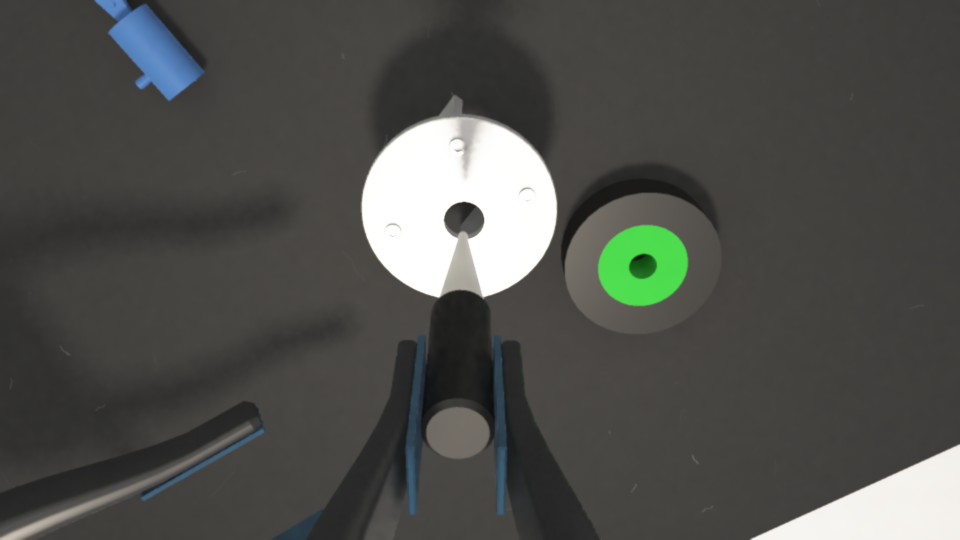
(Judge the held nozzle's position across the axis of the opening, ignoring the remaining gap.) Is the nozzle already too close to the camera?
Yes
